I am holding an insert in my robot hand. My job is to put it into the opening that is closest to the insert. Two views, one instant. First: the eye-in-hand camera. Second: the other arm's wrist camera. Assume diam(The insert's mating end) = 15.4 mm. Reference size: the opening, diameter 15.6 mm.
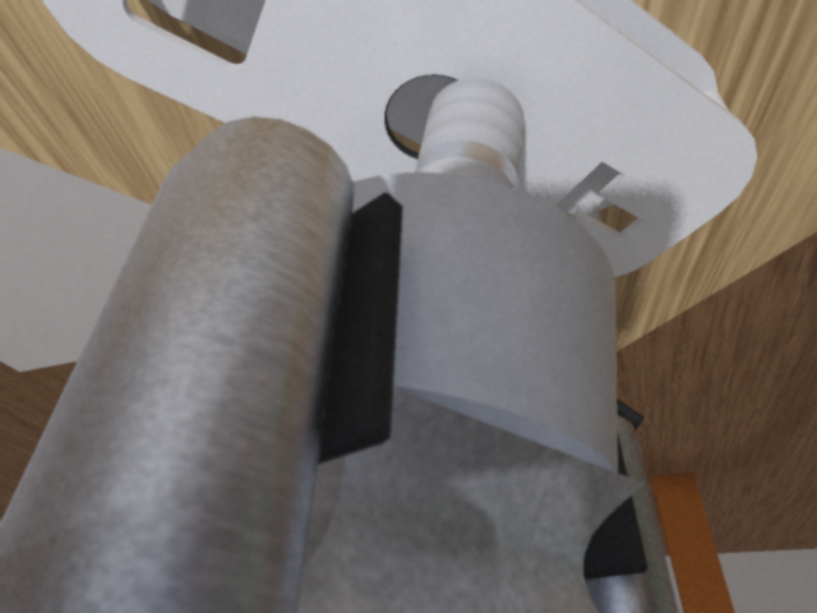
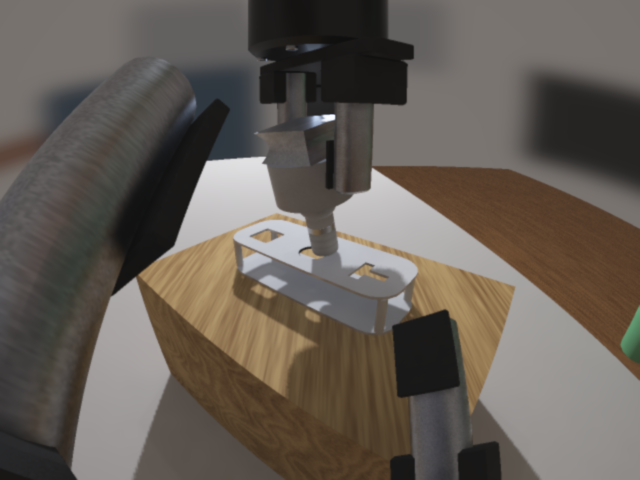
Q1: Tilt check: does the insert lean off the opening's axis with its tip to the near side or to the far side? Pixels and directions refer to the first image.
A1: near side

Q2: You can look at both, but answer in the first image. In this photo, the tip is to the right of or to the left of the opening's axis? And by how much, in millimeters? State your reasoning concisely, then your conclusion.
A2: Tip at (476, 117), opening at (433, 121)
Gap along the axis ≈ 1.5 mm
Pushed straight in, it lands at (476, 112)
Its miss has a component of 43.7 px right
Scale that way ≈ 6.06 px/mm
Offset = 43.7 / 6.06 = 7.2 mm
So: right, 7.2 mm

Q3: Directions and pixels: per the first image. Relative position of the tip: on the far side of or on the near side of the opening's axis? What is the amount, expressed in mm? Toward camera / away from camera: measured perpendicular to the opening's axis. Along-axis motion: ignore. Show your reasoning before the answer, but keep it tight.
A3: The first image: tip at (476, 117), opening at (433, 121)
The second image: tip at (325, 249), opening at (312, 252)
Let g be the gap along the axis, d the offset away from the first image's camera, and s the offset to the right in the first image
s ≈ 7.2 mm
In the first image it looks -0.5 mm out along the axis: 0.55 g + 0.83 d - 0.06 s = -0.5
In the second image it looks 1.6 mm out along the axis: 0.89 g - 0.45 d - 0.03 s = 1.6
Solving: g = 1.5 mm, d = -1.1 mm
So: near side, 1.1 mm

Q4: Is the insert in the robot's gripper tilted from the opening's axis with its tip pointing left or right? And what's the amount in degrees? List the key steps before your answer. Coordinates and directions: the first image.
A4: Tip at (476, 117)
50 mm back along its center line: (425, 406)
If it were straight, that would be at (499, 390)
The difference has a component of 74.7 px left
At about 9.06 px/mm, that's 74.7 / 9.06 = 8.2 mm
Its back end leans asin(8.2 / 50) = 9° that way, so its tip points right
So: right, 9°
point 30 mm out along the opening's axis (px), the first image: (432, 252)
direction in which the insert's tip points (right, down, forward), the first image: [0.17, -0.85, 0.50]
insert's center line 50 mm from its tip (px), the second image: (309, 165)
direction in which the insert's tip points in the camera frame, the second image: [0.17, 0.85, 0.50]
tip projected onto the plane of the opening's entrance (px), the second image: (325, 251)

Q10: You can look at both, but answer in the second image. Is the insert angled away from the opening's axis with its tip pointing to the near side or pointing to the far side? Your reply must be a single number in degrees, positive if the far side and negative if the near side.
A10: +5

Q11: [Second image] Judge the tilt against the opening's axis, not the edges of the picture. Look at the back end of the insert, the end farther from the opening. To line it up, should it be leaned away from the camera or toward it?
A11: Away
